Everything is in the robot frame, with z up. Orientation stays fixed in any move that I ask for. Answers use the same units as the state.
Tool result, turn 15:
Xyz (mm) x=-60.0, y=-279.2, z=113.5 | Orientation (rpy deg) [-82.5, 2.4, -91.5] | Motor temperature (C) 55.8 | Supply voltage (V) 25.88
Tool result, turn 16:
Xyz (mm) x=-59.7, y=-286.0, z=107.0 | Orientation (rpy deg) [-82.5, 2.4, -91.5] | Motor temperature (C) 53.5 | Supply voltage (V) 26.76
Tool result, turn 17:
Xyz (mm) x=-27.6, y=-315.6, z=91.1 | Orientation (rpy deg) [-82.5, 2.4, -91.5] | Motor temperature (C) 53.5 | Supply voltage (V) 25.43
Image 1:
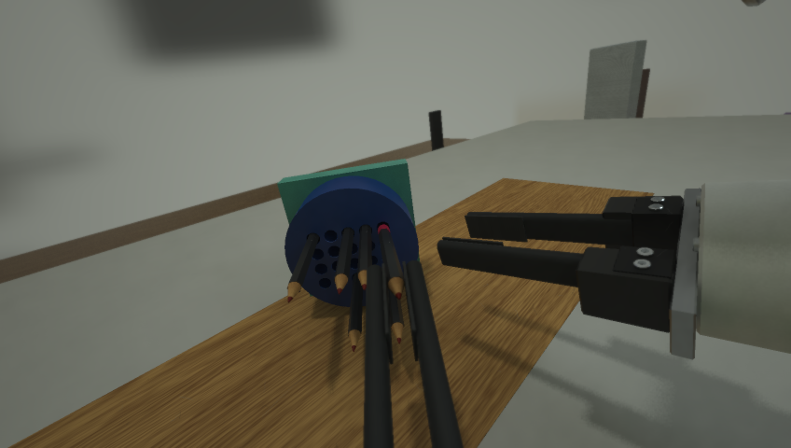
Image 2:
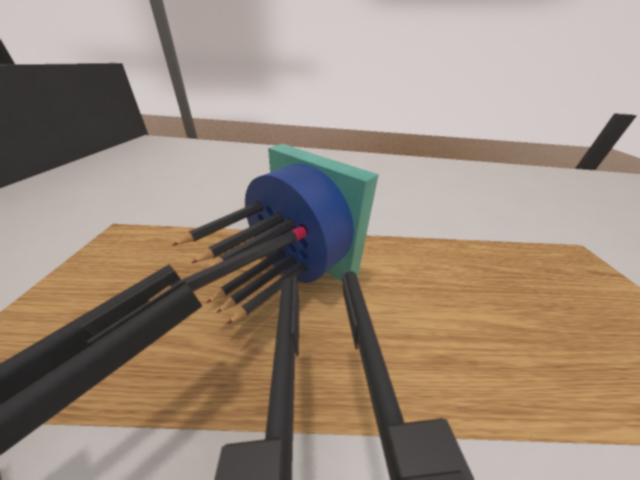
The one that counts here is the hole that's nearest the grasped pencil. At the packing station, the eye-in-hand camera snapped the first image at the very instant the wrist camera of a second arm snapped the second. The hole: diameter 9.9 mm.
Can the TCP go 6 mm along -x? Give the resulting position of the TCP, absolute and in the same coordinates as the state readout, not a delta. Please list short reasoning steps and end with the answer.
Now at x=-27.6, y=-315.6, z=91.1
Move by x=-6.0, y=0.0, z=0.0
x: -27.6 - 6.0 = -33.6
y: -315.6 + 0.0 = -315.6
z: 91.1 + 0.0 = 91.1
Final answer: x=-33.6, y=-315.6, z=91.1

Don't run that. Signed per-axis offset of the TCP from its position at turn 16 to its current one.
x=32.1, y=-29.6, z=-15.9
